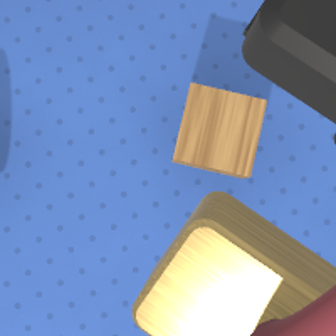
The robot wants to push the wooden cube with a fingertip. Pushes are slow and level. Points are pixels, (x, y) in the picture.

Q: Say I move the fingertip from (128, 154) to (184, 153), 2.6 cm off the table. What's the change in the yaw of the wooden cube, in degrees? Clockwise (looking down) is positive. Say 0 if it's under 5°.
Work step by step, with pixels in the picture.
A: In the picture, it goes mostly right.
The center of mass is at (217, 132).
The push's line passes below the center of mass.
Pushing right, below the center of mass, turns it counterclockwise.
Answer: -20
